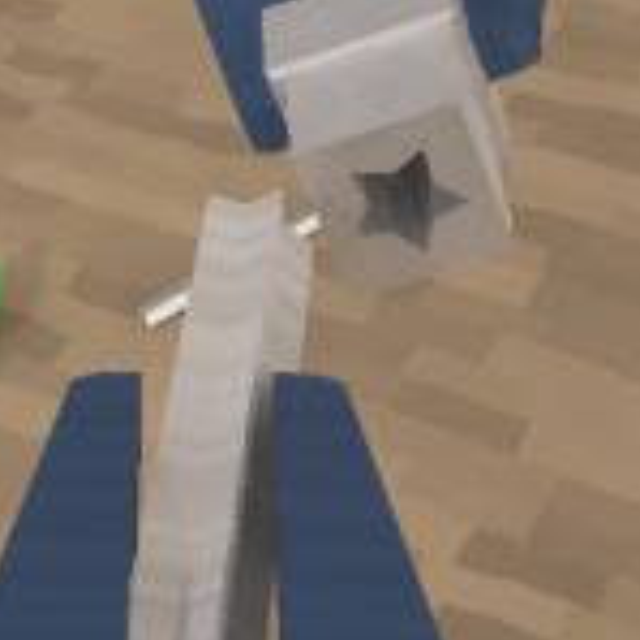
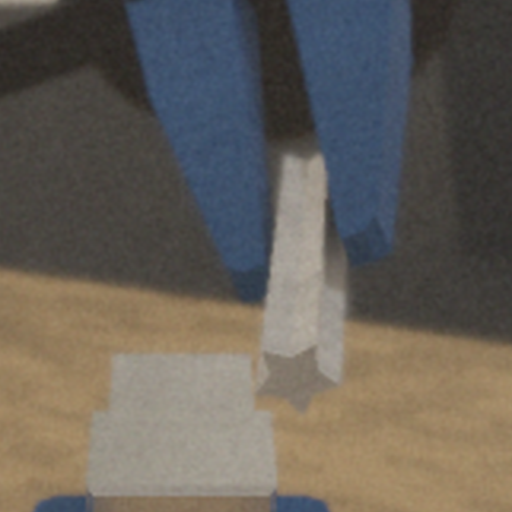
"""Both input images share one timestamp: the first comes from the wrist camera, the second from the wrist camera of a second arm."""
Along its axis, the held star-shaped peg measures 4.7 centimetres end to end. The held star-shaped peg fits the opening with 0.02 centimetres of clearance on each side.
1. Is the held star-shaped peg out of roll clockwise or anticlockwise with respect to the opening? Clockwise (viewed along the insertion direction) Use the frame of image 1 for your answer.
clockwise
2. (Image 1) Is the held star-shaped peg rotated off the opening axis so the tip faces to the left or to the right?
right
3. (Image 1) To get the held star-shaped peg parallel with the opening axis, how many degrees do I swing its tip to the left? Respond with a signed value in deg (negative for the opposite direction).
6.7
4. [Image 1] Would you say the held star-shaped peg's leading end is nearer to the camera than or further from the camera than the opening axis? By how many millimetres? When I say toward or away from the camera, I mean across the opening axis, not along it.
0.6 mm further
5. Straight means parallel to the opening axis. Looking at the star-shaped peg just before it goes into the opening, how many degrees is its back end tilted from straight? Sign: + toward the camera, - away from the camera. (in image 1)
-1.5°
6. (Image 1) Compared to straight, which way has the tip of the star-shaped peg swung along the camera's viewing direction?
Toward the camera
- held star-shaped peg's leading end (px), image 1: (253, 233)
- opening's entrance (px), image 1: (404, 202)
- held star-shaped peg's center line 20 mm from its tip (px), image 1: (225, 400)
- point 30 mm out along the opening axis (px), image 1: (439, 451)
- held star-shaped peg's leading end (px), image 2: (295, 379)
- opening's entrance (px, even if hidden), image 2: (181, 413)
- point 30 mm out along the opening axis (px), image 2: (181, 270)
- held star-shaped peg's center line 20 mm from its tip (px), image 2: (303, 282)
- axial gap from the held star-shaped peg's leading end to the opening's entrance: 2.0 mm
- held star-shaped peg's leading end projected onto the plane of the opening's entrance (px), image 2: (296, 390)
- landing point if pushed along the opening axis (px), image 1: (252, 219)
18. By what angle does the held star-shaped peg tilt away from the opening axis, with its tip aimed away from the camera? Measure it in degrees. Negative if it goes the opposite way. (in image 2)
-0.1
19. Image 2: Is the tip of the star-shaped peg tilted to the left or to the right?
The tip is tilted to the left.
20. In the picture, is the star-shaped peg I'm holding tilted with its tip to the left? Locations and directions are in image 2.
Yes
